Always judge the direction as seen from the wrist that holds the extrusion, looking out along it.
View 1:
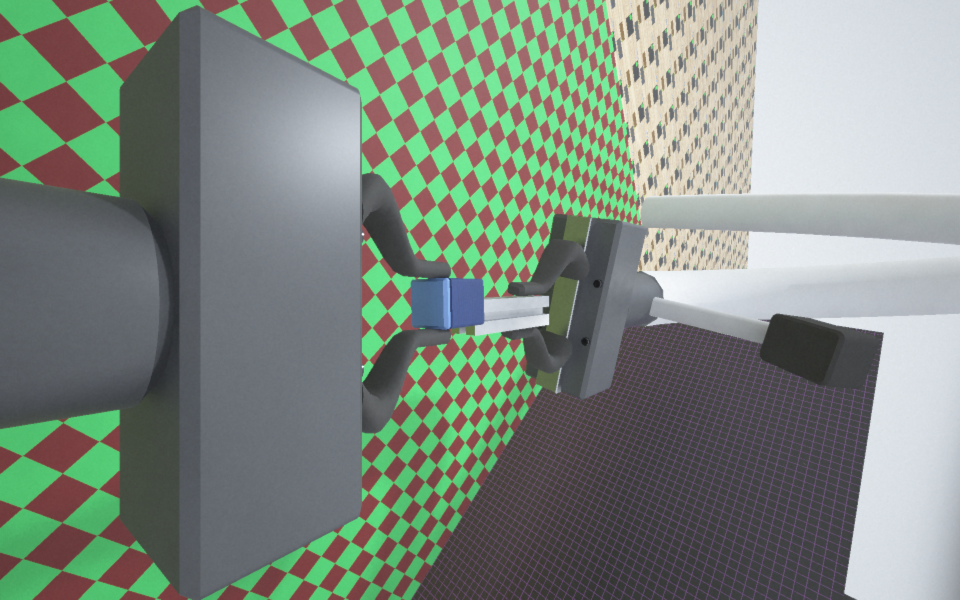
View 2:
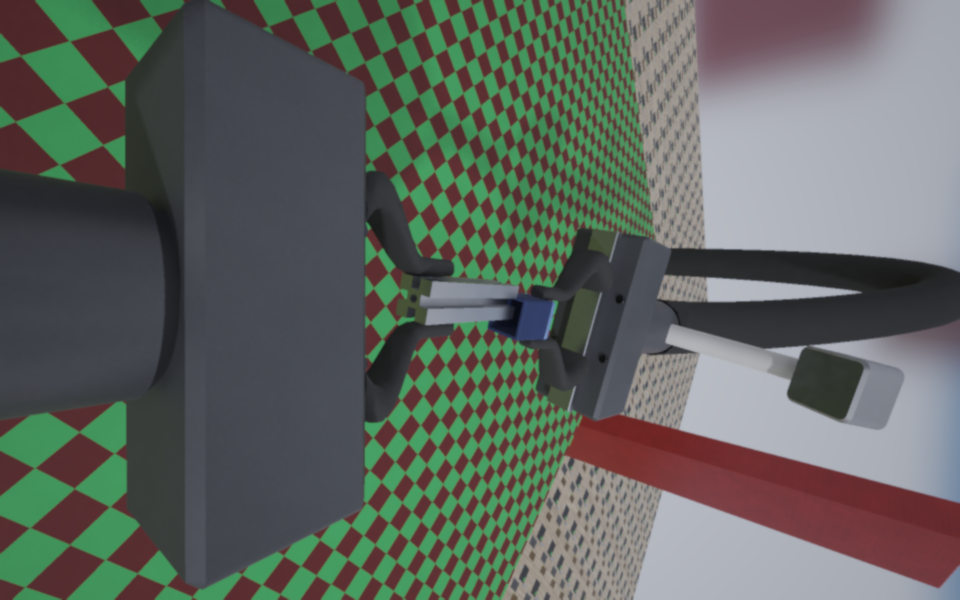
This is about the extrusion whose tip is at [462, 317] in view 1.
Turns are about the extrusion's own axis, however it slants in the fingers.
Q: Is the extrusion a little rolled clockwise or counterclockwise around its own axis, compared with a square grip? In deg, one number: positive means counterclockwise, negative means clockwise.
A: -13
